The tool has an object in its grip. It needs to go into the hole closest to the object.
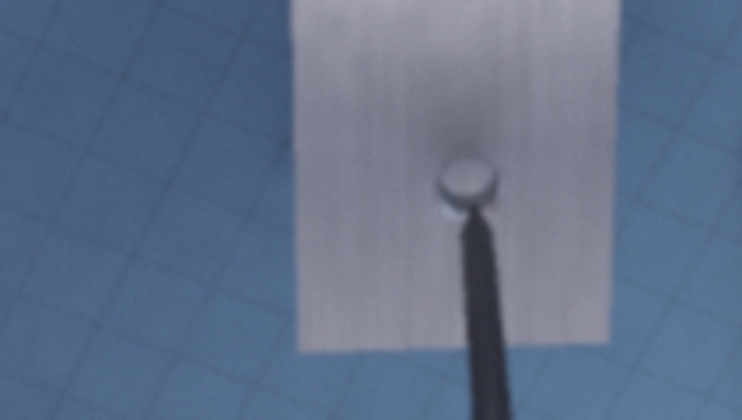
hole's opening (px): (469, 189)
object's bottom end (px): (474, 204)
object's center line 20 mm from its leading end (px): (488, 372)
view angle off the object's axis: 33°
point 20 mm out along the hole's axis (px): (494, 352)
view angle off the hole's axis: 33°
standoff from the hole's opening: 1.6 mm
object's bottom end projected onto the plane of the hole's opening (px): (472, 193)
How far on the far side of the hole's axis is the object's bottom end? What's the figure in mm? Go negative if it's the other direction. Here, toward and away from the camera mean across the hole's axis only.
0.3
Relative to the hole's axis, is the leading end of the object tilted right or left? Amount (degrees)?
right, 2°
